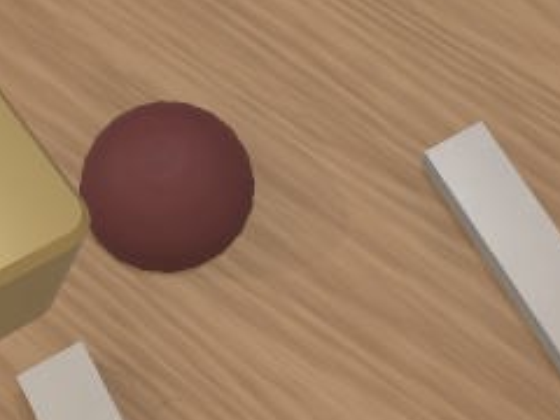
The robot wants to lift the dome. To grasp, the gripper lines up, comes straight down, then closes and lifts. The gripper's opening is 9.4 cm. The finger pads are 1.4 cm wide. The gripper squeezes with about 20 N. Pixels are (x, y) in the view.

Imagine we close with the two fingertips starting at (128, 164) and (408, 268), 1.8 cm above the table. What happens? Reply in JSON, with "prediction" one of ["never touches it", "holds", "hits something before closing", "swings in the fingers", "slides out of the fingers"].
{"prediction": "hits something before closing"}
